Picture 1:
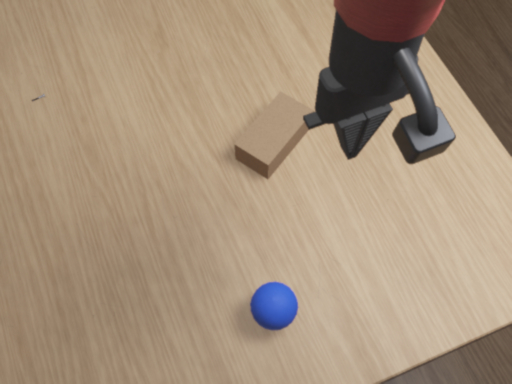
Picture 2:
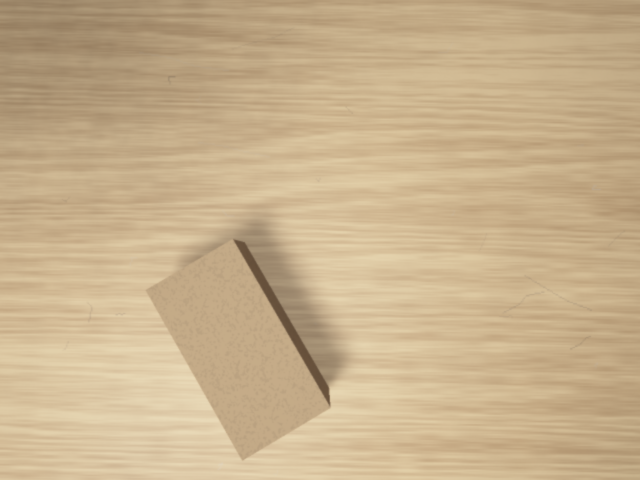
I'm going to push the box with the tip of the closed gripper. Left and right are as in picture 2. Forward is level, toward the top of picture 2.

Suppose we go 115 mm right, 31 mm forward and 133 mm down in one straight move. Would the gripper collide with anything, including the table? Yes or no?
No
